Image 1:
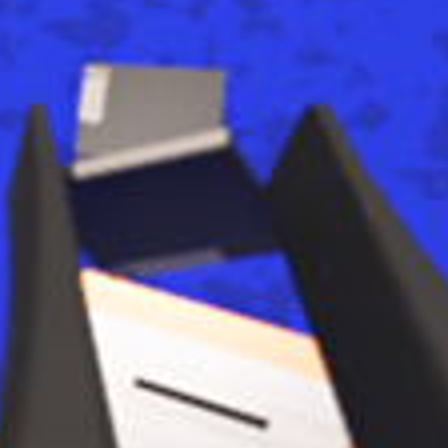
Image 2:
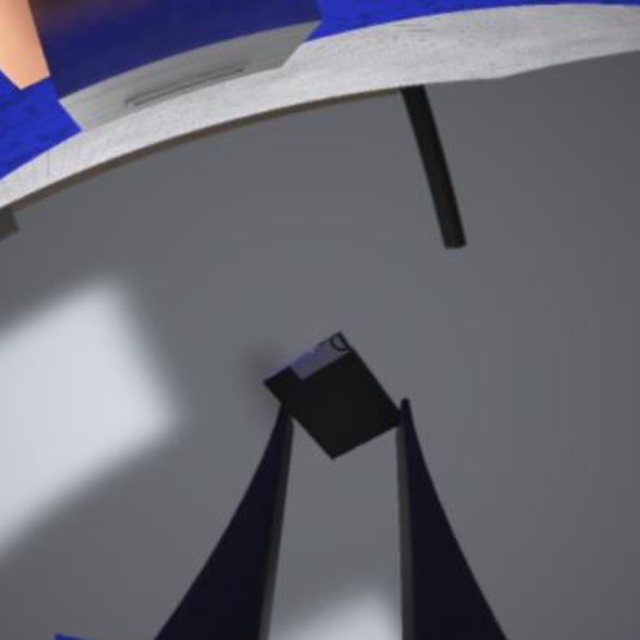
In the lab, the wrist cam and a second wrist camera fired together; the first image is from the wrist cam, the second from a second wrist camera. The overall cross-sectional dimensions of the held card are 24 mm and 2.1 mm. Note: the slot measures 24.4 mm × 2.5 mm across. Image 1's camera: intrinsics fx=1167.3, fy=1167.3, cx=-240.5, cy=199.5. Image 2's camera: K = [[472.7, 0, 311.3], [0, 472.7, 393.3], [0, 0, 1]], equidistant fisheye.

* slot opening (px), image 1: (199, 403)
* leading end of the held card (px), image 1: (201, 260)
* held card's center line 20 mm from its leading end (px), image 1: (152, 201)
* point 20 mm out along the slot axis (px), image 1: (204, 380)
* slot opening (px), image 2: (189, 85)
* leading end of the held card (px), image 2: (300, 356)
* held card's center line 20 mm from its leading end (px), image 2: (344, 411)
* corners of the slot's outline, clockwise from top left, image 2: (133, 103), (244, 67), (242, 71), (134, 106)
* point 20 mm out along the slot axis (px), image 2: (218, 168)
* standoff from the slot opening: 68.9 mm
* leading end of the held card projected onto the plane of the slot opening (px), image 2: (203, 86)
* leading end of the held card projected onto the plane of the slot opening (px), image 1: (186, 370)

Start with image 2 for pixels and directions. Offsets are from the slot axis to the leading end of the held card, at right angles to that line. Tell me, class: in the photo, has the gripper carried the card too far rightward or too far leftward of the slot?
It has carried it too far rightward.

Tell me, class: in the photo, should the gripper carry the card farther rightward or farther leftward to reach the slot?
It should carry it farther leftward.

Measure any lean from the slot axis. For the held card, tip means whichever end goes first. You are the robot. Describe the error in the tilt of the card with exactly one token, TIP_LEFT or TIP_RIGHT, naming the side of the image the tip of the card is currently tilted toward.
TIP_LEFT

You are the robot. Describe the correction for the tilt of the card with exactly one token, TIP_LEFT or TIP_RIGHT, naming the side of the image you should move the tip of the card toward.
TIP_RIGHT

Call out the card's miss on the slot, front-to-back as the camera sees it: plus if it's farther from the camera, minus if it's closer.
+5.6 mm

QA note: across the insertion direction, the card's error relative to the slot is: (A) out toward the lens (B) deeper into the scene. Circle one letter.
B

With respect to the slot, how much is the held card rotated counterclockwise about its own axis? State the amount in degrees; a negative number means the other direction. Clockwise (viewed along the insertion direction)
23

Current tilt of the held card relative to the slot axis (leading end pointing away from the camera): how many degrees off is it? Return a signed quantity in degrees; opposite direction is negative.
-2

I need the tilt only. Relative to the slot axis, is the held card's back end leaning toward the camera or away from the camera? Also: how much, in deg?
2 degrees away
